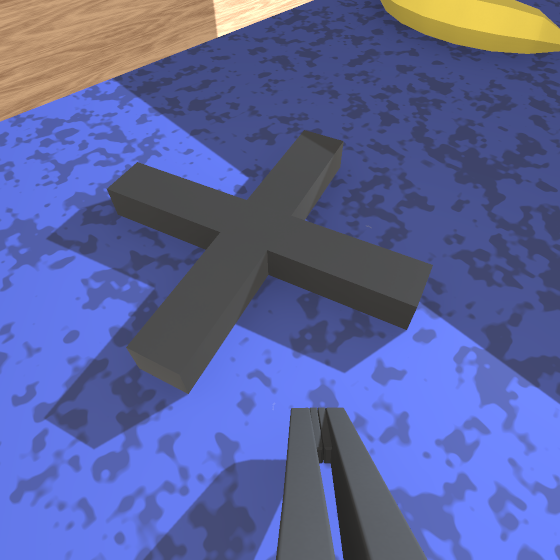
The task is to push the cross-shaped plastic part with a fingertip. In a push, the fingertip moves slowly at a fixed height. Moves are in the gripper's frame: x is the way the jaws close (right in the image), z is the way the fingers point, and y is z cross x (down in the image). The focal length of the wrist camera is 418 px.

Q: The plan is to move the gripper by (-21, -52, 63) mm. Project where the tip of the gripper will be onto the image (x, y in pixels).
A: (257, 223)

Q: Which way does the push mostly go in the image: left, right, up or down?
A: up

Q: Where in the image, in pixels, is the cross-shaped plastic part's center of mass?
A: (257, 236)

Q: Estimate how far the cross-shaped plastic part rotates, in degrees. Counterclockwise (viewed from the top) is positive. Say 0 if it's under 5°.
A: 0
